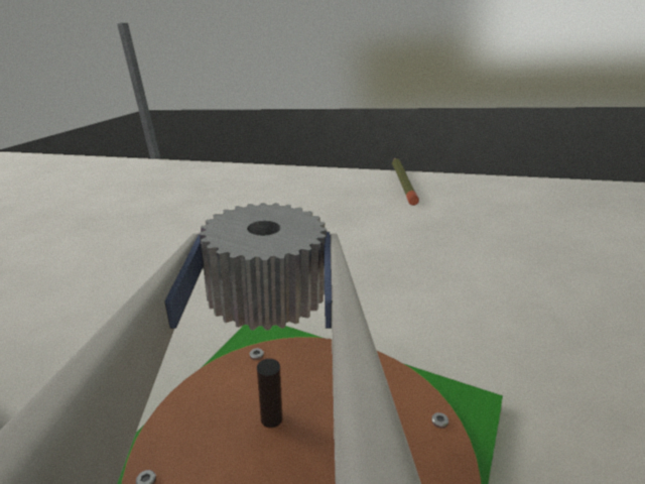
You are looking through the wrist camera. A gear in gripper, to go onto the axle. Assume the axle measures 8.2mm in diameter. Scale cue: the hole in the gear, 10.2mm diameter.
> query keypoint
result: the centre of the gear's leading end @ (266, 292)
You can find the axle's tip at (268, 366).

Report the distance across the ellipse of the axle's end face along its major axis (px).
24

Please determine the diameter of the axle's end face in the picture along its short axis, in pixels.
17

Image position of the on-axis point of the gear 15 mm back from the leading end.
(264, 252)

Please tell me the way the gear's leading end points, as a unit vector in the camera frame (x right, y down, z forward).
[-0.03, 0.88, 0.48]

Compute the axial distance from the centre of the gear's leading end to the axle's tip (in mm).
27

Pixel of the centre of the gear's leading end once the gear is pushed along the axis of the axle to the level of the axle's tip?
(270, 356)

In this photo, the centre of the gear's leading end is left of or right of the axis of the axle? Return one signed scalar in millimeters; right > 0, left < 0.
1

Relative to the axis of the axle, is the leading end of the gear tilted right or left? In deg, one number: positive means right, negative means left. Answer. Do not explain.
-1.0

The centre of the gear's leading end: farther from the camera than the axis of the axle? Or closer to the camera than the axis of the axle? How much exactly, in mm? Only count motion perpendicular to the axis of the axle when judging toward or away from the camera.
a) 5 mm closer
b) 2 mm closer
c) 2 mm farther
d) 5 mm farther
d

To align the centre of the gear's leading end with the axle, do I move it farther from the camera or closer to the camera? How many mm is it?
5 mm closer
